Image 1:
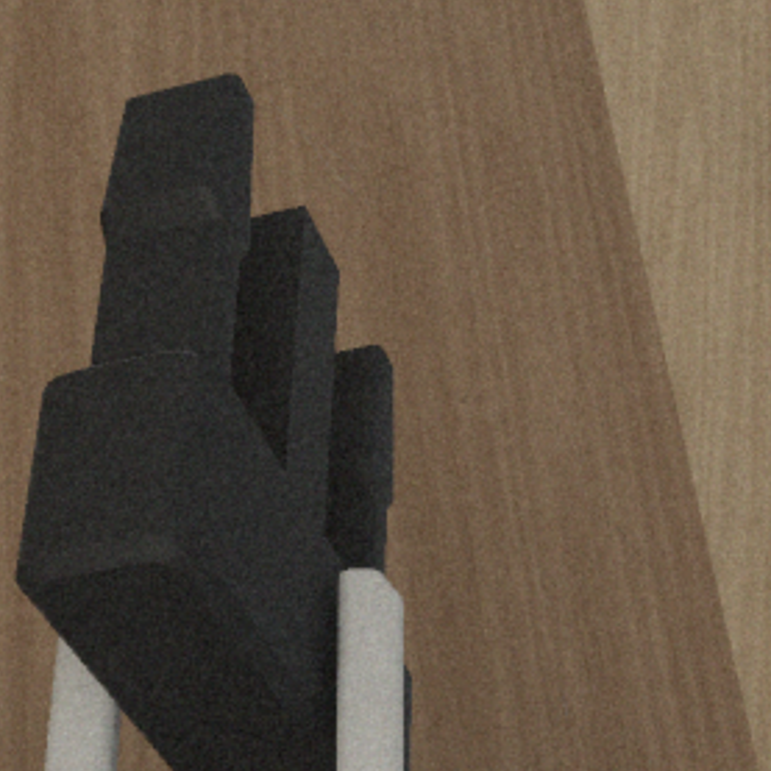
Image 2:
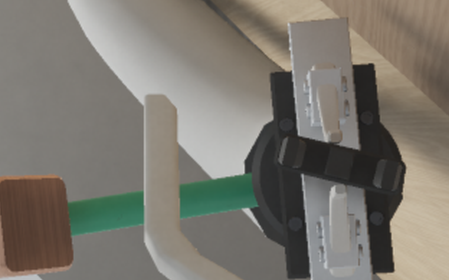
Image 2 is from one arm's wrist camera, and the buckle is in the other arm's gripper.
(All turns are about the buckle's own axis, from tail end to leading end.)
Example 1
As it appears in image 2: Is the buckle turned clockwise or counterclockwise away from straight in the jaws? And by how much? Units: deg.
Clockwise, 18.4°
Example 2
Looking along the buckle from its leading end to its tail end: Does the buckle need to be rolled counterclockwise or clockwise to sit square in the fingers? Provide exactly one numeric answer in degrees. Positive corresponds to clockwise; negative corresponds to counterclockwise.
-18.4
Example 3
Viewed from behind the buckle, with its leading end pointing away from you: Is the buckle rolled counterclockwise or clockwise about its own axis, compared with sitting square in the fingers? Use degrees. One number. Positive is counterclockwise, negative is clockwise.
+18.4
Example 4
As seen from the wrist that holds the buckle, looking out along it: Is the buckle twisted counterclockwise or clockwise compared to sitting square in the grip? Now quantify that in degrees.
Counterclockwise, 18.4°
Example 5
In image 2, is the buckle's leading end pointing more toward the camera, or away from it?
Toward
